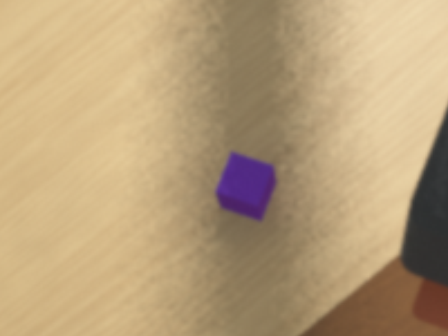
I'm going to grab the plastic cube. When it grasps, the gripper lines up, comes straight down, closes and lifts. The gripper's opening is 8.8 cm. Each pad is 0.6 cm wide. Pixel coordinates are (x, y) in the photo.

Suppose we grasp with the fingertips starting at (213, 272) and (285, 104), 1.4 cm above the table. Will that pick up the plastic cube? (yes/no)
yes
